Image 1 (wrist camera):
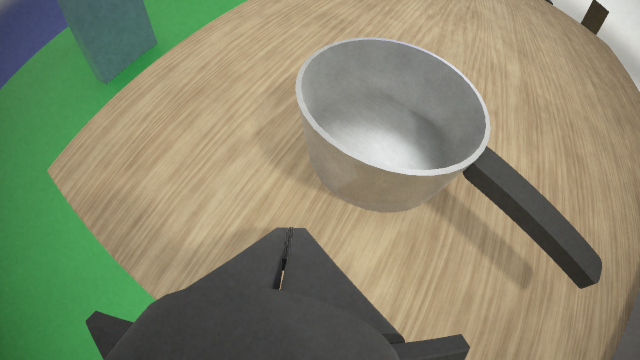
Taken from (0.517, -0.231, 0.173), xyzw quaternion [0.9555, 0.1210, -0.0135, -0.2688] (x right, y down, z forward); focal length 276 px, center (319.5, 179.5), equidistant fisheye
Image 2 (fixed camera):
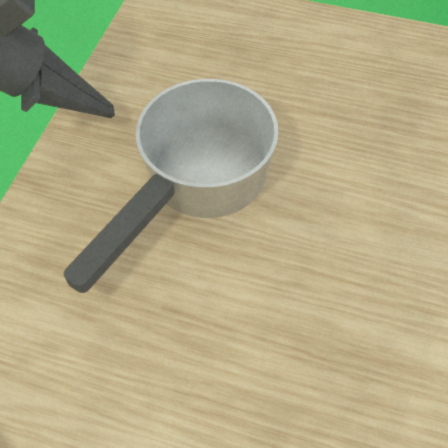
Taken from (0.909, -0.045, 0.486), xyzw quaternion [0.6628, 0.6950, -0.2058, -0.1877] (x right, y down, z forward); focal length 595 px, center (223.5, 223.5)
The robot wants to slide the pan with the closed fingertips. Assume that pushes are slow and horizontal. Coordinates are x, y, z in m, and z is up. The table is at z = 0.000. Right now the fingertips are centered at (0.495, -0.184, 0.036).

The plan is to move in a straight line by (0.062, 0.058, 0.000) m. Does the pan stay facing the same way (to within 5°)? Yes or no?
No
